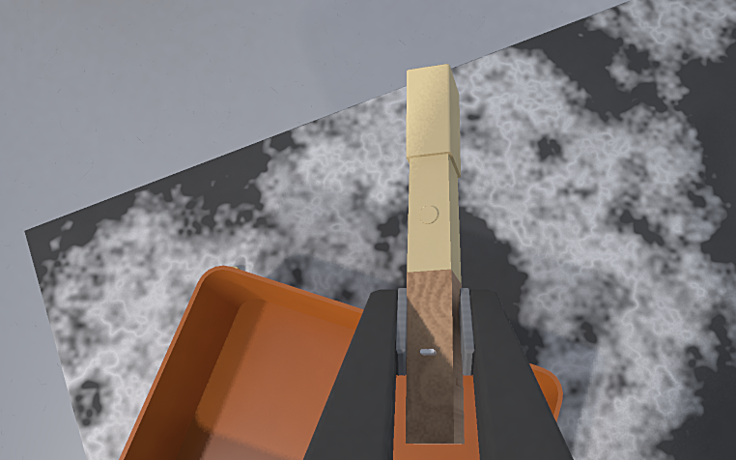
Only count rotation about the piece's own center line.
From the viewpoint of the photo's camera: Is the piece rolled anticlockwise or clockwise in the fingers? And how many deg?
anticlockwise, 14°
